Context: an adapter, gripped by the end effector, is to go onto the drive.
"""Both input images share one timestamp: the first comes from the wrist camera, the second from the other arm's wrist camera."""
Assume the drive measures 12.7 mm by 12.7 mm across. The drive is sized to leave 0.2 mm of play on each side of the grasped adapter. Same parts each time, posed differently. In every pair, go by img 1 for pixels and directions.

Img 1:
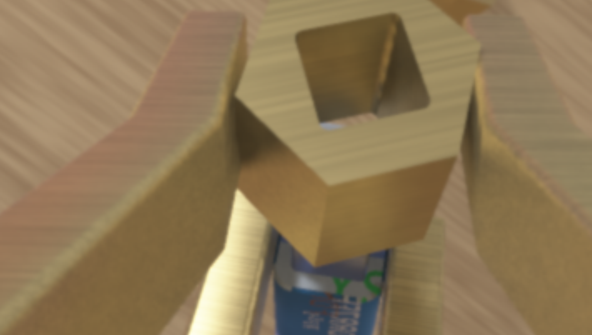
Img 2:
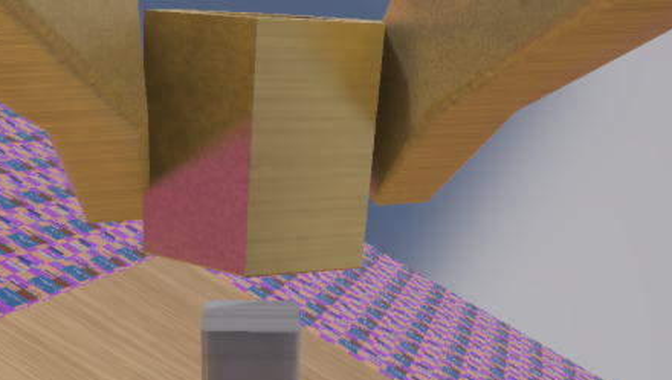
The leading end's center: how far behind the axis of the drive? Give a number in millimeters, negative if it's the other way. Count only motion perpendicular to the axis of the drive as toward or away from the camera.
-5
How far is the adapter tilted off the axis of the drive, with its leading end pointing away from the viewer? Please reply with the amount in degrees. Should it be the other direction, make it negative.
0
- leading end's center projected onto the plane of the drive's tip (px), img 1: (340, 194)

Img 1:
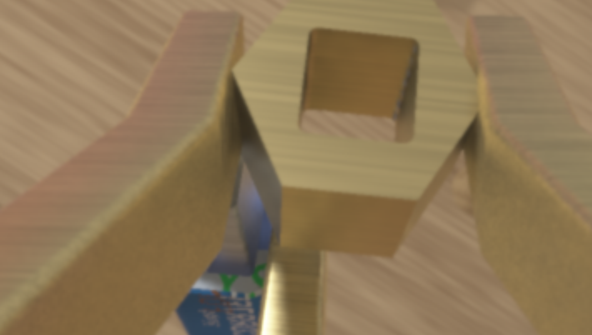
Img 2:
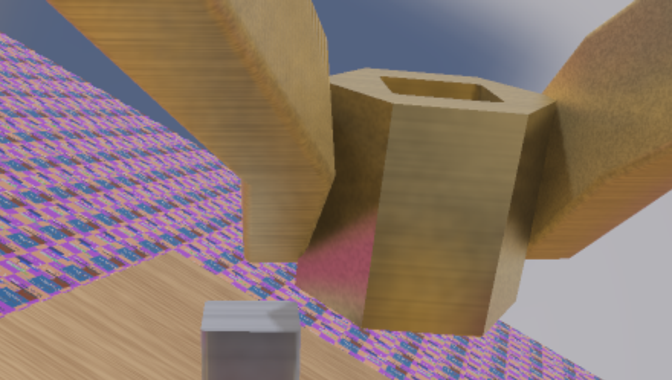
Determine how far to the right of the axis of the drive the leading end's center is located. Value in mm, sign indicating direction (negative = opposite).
+20
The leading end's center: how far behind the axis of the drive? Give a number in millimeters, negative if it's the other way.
-5
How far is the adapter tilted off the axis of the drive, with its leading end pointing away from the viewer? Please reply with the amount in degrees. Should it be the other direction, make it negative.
+5
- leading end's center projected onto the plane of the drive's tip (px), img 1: (345, 166)

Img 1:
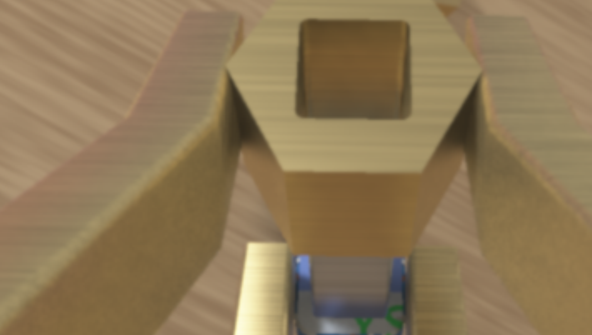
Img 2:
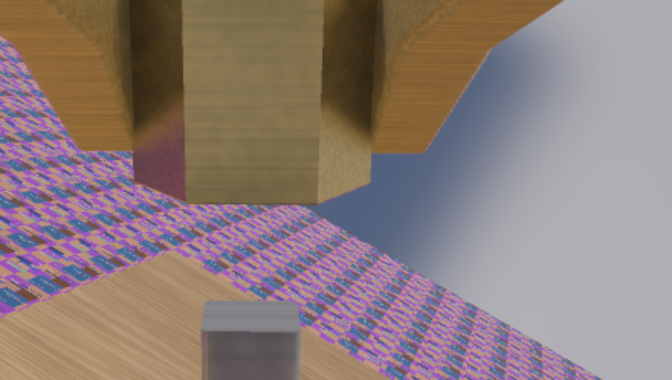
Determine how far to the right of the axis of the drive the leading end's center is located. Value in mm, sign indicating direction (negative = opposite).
0
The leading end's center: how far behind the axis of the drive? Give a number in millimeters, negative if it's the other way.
0
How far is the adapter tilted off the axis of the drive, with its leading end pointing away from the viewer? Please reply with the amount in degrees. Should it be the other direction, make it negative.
0
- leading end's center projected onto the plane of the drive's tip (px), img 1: (351, 213)

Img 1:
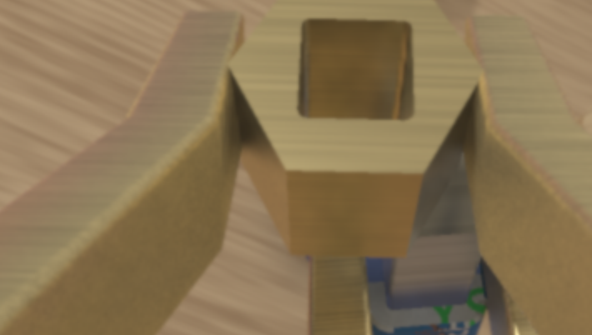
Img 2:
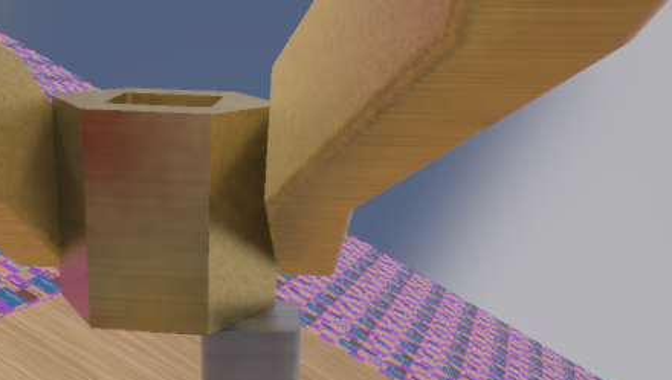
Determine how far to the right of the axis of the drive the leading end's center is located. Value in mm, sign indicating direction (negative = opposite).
-12
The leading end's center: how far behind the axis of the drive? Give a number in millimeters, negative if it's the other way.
+2
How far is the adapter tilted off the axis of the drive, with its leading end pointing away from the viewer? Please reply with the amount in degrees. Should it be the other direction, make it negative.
0
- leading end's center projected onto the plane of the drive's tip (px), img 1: (350, 166)

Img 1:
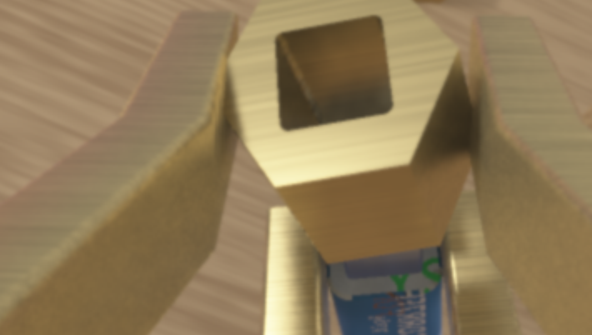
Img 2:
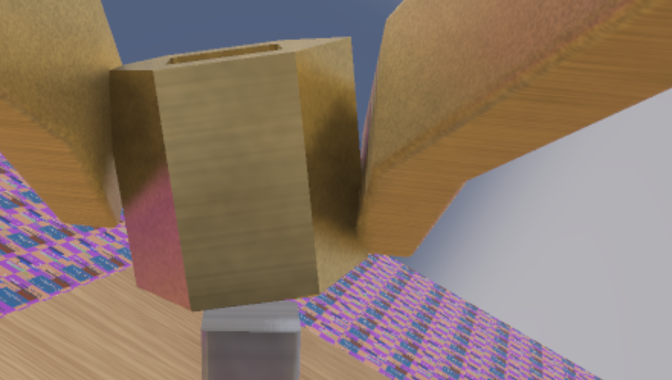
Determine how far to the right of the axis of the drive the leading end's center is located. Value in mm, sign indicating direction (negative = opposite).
0
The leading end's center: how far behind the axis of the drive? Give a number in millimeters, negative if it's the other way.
-3
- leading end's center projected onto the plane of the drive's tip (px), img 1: (375, 182)
